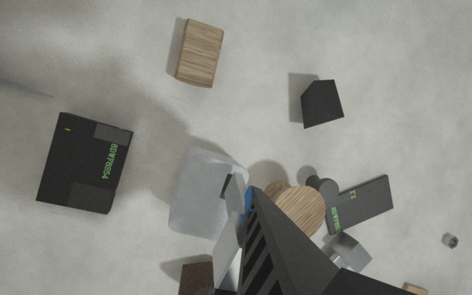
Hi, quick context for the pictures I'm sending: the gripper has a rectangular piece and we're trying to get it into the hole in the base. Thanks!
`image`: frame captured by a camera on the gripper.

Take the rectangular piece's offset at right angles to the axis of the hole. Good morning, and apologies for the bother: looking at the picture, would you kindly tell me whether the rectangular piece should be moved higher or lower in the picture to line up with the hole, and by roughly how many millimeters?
Lower, by 4.5 mm
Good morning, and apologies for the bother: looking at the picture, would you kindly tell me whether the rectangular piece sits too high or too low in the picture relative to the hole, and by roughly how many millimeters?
Too high, by 4.5 mm
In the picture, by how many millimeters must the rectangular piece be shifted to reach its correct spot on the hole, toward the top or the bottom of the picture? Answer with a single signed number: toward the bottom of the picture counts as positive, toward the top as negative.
+4.5 mm
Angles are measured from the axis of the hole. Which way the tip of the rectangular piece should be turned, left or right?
It should be turned to the left.
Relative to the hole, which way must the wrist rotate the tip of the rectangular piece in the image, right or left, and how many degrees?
Left, 4.5 degrees
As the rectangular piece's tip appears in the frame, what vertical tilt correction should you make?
Tip tilted down
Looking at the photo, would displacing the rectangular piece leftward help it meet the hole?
Yes
